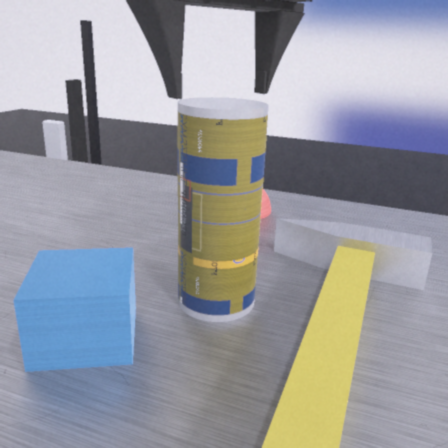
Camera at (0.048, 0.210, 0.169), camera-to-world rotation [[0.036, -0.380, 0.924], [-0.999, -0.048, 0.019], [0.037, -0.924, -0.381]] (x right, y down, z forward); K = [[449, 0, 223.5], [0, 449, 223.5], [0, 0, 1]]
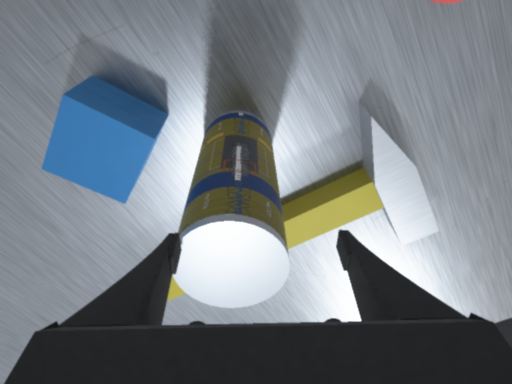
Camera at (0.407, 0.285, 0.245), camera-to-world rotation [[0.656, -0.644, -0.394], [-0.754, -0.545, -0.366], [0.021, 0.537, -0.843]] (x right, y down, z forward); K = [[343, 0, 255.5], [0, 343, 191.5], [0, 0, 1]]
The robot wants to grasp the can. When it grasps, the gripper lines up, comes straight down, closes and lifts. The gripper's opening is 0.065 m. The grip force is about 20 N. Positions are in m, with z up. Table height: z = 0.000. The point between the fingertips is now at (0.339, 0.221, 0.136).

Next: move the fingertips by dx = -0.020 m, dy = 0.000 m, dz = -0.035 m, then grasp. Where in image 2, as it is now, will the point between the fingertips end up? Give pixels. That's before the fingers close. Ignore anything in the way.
(232, 218)

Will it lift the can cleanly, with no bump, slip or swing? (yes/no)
yes
